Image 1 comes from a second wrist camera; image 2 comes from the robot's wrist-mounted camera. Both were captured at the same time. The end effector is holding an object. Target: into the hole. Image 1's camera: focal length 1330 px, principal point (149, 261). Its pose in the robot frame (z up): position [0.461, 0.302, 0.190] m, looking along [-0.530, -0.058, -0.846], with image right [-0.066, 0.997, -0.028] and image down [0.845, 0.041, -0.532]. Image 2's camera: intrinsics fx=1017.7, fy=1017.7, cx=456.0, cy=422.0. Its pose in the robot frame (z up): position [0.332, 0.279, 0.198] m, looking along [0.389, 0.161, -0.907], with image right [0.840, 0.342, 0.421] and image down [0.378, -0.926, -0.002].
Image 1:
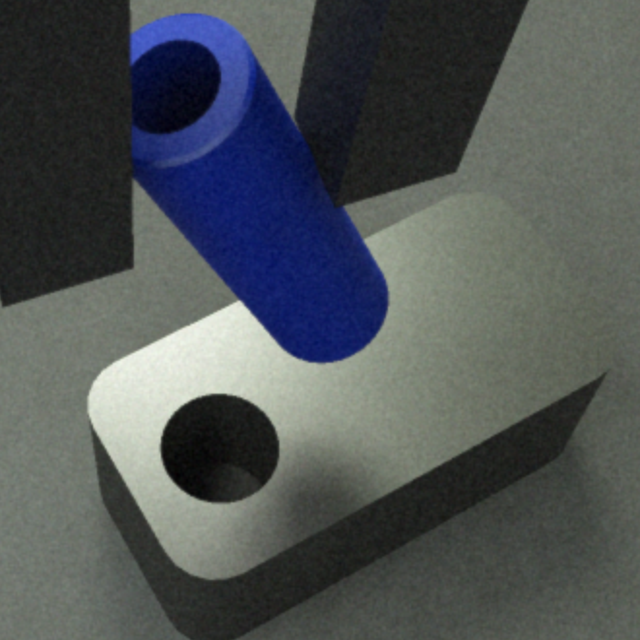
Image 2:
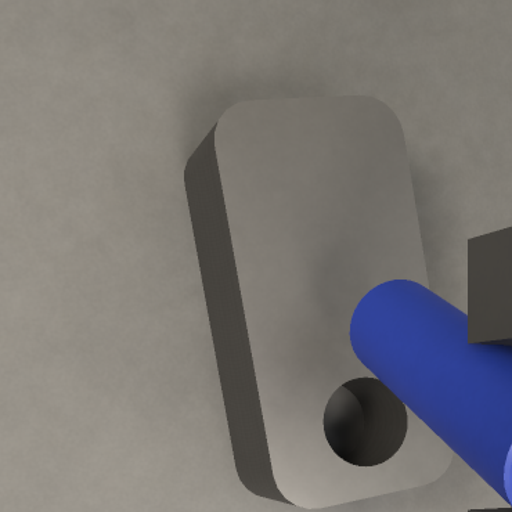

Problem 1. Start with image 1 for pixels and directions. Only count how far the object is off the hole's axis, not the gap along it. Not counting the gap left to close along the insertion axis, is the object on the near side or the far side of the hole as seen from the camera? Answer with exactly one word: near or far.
far
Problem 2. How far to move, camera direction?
9.7 mm toward the camera.
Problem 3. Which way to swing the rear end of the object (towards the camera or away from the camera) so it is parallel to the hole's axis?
Away
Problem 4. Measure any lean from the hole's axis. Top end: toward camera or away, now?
toward
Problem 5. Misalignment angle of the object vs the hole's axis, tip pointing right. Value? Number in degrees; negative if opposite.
+19
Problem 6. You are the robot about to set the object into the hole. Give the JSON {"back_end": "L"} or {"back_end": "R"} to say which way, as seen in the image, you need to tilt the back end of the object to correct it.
{"back_end": "R"}
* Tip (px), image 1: (326, 303)
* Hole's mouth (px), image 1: (219, 447)
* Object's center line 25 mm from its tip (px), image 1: (264, 218)
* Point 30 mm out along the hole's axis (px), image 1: (224, 337)
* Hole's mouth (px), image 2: (366, 421)
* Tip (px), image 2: (396, 327)
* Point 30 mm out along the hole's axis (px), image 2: (434, 421)
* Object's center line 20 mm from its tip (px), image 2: (448, 369)
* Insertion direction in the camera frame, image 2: [-0.42, 0.00, 0.91]
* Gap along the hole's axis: 23.7 mm
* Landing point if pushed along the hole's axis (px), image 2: (346, 339)
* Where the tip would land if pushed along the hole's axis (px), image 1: (311, 391)
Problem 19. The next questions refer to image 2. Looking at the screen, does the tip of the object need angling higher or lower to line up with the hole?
Lower
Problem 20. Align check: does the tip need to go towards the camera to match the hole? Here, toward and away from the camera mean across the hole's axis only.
No
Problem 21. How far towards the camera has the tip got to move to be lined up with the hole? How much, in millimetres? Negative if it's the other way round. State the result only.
-1.7
